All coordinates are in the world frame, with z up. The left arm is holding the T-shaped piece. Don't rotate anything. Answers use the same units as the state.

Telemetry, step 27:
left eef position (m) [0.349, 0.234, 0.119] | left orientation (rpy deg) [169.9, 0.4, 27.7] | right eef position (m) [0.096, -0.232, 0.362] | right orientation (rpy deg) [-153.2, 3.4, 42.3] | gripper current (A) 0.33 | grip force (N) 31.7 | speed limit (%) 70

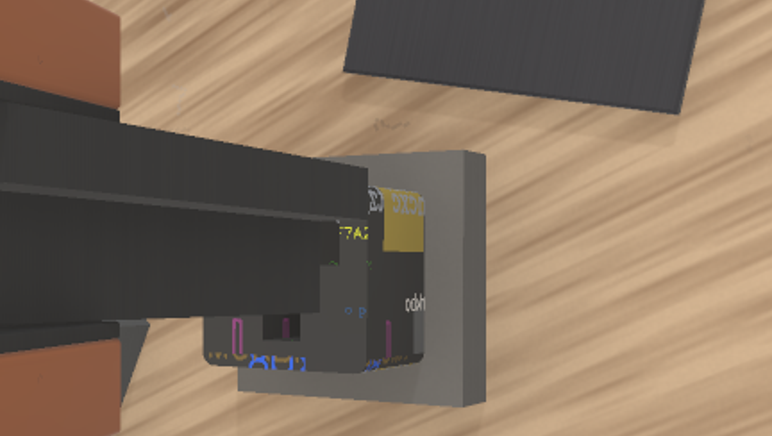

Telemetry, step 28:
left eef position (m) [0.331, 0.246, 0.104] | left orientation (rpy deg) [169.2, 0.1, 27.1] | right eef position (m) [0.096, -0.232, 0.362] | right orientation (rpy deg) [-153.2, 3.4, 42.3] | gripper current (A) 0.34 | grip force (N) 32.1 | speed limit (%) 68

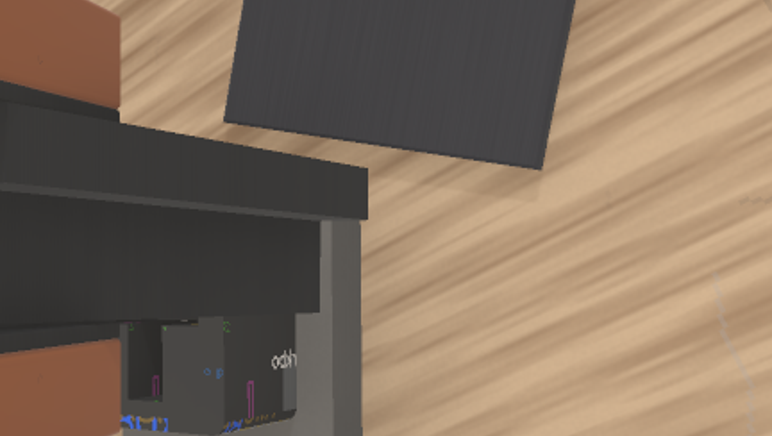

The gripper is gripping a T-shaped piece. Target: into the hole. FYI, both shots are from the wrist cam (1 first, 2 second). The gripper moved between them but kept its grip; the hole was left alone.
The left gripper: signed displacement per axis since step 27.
[-0.018, 0.012, -0.015]
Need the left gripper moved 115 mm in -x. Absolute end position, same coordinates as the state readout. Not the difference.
[0.216, 0.246, 0.104]
